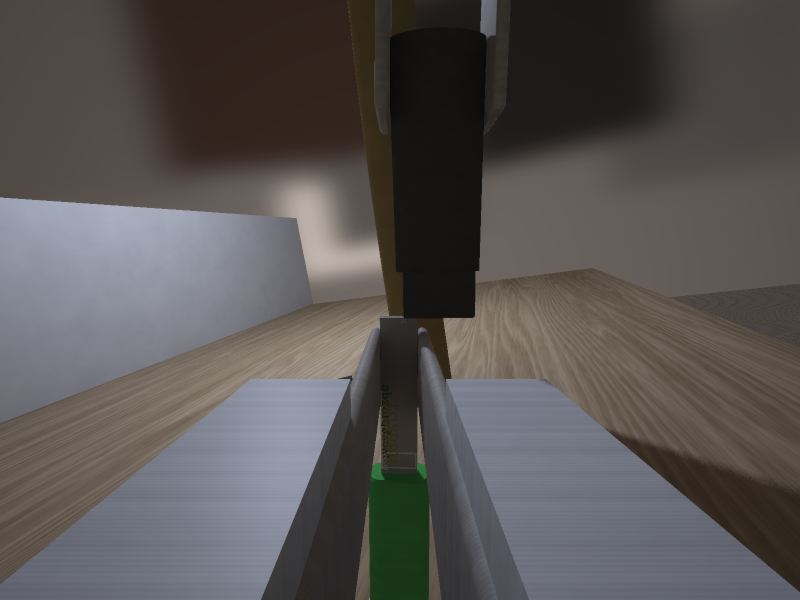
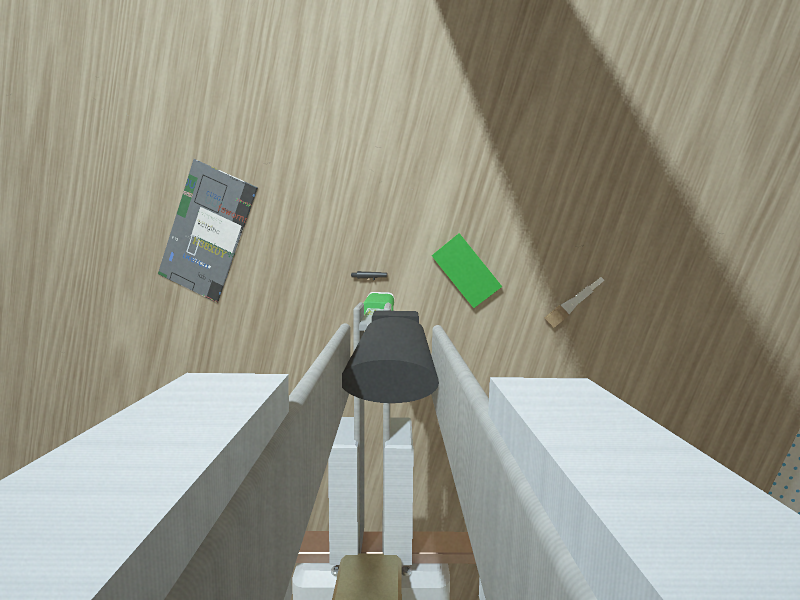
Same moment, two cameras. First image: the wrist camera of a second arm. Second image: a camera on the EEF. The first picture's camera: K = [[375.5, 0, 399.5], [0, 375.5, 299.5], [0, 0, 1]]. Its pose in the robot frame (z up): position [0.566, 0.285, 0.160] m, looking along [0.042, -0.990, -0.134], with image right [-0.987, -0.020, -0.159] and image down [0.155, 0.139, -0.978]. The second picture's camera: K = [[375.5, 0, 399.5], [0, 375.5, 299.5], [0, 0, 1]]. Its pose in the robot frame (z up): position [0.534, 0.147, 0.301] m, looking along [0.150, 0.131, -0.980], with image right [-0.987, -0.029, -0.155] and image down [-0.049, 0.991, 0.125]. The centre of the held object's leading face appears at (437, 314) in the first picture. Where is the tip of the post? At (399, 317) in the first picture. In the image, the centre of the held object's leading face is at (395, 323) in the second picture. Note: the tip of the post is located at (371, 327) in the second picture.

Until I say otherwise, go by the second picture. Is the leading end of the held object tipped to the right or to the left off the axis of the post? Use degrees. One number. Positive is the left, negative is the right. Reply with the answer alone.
-1

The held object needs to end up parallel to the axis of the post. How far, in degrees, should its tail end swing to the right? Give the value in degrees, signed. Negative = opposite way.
+1
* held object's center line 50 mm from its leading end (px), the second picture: (392, 356)
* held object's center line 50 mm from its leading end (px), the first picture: (437, 128)

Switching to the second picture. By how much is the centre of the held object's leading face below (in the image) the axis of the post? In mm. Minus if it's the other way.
-2.0

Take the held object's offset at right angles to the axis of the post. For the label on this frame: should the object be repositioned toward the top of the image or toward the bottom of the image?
Bottom
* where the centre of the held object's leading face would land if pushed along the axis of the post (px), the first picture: (437, 315)
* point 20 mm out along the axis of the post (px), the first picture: (398, 244)

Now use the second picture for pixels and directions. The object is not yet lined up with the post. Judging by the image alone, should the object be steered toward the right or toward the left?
Toward the left

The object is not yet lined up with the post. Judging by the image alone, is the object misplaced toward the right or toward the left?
Toward the right
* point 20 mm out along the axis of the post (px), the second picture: (367, 338)
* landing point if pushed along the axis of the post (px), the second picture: (395, 323)
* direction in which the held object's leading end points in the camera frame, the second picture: [0.01, -0.14, 0.99]
